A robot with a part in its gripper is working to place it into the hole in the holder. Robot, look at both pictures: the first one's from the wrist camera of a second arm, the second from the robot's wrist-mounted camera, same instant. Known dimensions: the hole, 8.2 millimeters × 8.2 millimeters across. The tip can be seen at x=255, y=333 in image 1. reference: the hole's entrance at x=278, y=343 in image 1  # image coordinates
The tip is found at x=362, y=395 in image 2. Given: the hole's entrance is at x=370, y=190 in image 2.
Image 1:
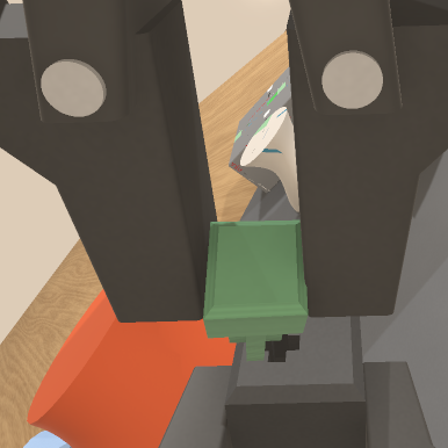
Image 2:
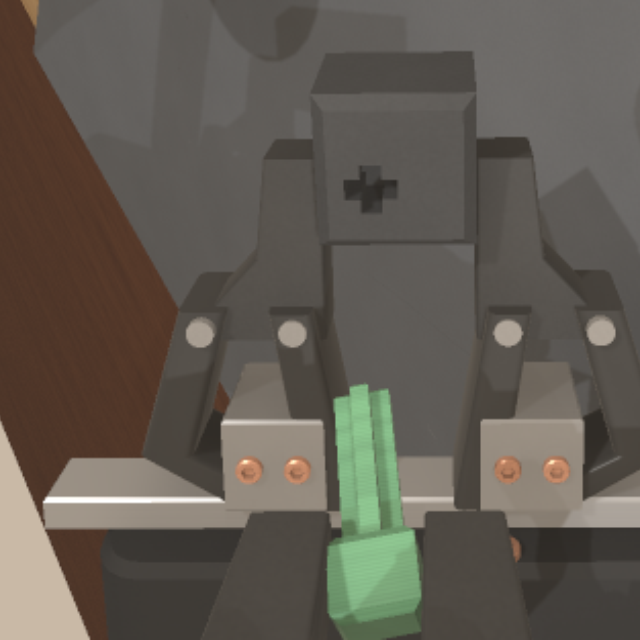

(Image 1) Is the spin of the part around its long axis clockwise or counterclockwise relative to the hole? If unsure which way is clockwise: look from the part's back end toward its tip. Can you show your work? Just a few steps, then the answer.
Across its tip, its midline runs from x=229, y=334 to x=281, y=332
Matched to the hole, that would run from x=230, y=332 to x=281, y=334
So it's rolled about 6° counterclockwise
Final answer: Counterclockwise

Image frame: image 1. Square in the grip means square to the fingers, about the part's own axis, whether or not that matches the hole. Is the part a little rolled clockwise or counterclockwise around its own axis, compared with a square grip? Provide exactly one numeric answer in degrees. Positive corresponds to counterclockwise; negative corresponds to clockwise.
+4

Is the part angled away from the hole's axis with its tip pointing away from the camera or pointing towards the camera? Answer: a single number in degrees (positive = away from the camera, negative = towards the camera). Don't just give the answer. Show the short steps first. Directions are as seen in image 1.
If it were straight, the part would be seen about 40° from end-on
It's seen about 14° from end-on
Its back end leans 40 - 14 = 26° towards the camera, so its tip points away from the camera
Final answer: +26

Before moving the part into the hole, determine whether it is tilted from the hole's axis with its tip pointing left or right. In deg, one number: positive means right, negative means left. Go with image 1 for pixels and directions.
-3

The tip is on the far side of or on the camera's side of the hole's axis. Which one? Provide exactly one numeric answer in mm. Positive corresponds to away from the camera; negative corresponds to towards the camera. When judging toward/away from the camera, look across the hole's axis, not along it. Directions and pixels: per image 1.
-17.1

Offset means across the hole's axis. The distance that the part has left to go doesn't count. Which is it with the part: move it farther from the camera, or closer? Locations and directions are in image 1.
Move it farther from the camera, 17.1 mm.
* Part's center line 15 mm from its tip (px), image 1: x=256, y=299
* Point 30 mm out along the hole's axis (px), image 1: x=264, y=219
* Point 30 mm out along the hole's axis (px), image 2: x=350, y=310
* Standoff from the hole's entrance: 23.9 mm
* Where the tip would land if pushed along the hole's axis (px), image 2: x=376, y=289
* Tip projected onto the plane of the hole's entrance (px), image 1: x=269, y=436
